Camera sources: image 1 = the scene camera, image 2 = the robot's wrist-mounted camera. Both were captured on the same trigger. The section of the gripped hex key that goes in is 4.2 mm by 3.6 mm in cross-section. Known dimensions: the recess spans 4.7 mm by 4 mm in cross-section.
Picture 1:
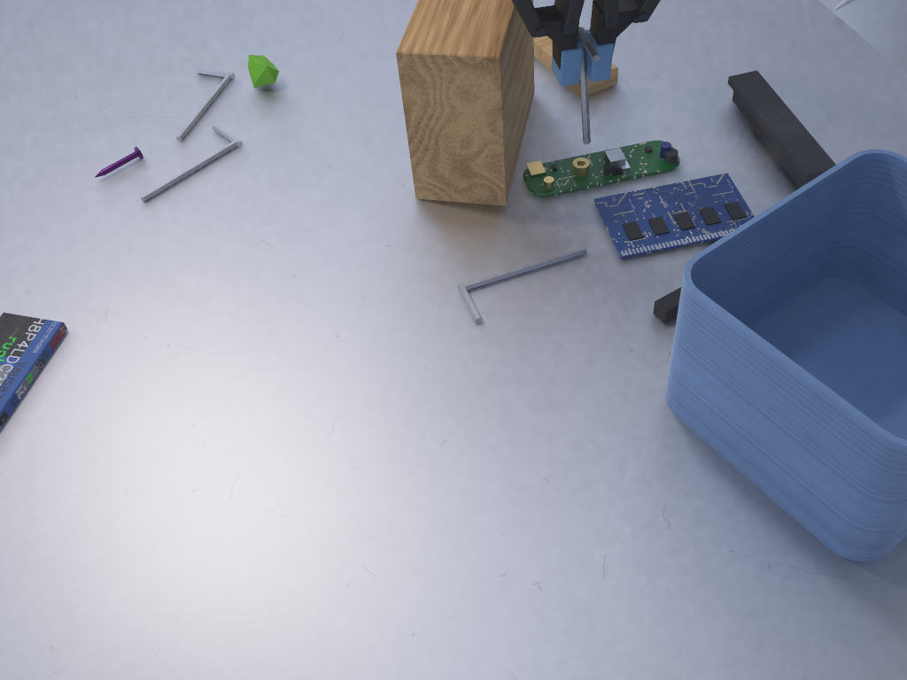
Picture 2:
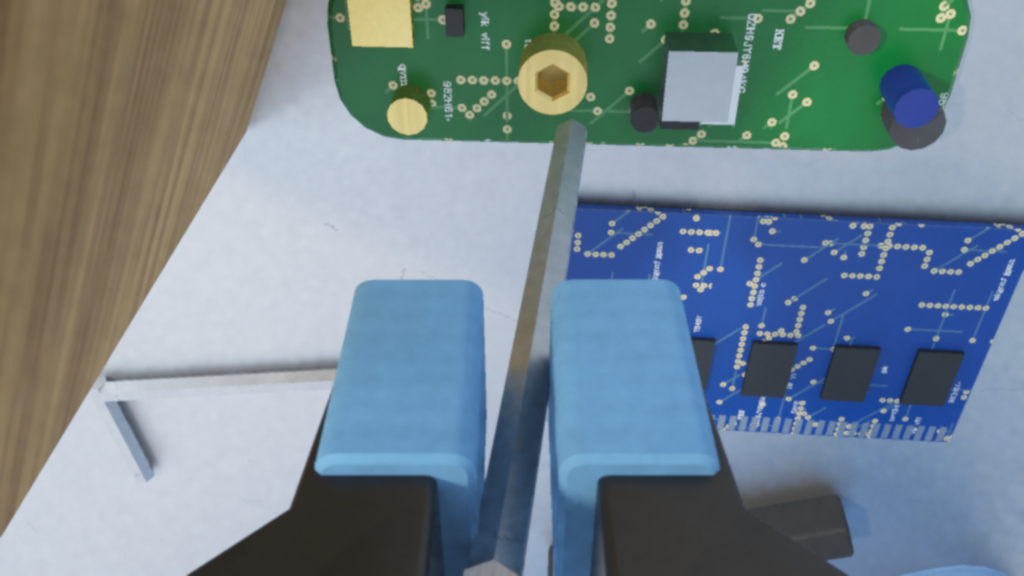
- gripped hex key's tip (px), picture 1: (586, 142)
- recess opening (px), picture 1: (581, 162)
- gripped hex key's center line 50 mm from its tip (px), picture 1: (582, 63)
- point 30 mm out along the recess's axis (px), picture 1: (582, 118)
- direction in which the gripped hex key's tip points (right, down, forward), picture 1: [0.15, 0.64, 0.76]
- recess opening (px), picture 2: (552, 82)
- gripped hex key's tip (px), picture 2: (571, 133)
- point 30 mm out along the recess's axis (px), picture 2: (545, 199)
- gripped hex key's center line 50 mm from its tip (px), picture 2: (522, 416)
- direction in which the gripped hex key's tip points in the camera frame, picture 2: [0.13, -0.60, 0.79]
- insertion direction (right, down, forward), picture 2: [0.05, -0.60, 0.80]
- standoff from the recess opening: 13.7 mm
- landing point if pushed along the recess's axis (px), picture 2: (572, 85)
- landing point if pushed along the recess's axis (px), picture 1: (586, 162)
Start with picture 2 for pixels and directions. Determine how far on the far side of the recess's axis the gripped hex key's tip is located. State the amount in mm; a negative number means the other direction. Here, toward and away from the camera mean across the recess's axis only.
+0.4
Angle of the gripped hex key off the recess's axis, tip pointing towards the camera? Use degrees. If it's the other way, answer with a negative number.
0
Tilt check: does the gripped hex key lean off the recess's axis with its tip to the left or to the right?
right
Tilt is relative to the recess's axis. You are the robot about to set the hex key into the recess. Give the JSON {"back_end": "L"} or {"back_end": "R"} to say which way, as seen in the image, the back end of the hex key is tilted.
{"back_end": "L"}
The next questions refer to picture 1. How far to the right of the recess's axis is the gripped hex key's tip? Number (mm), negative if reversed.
+2.7
